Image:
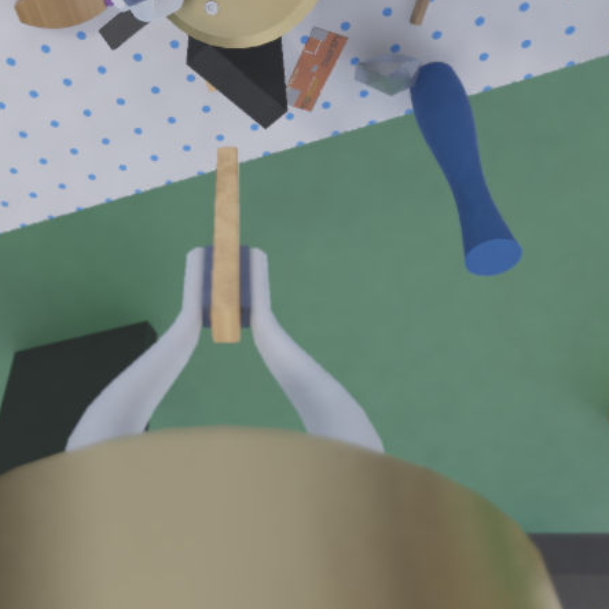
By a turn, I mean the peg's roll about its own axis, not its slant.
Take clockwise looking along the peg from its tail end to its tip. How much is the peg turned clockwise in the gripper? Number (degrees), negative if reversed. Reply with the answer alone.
-2.8
